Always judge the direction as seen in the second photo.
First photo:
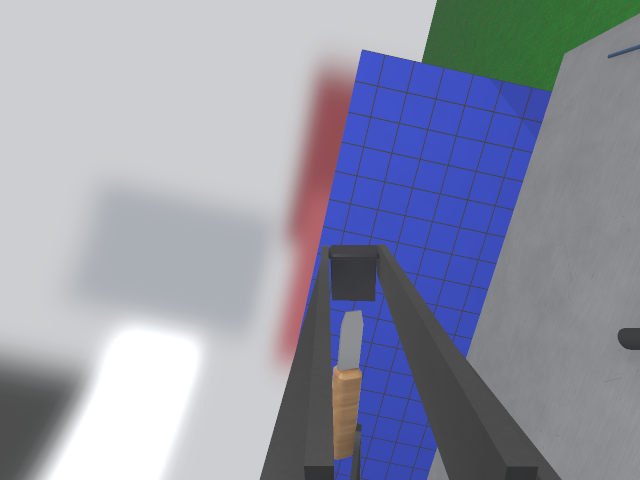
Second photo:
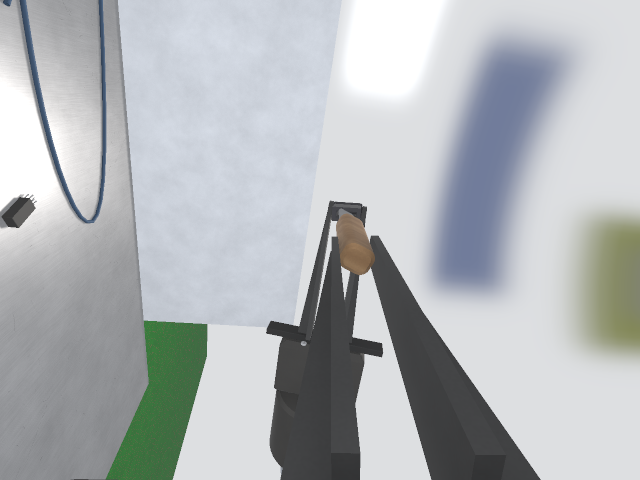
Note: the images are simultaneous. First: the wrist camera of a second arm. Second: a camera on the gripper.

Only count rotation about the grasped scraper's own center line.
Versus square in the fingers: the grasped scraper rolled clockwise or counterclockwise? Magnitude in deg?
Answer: clockwise, 30 deg
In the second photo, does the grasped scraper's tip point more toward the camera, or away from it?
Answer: away
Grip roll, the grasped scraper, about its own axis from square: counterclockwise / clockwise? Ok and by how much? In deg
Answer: clockwise, 30 deg
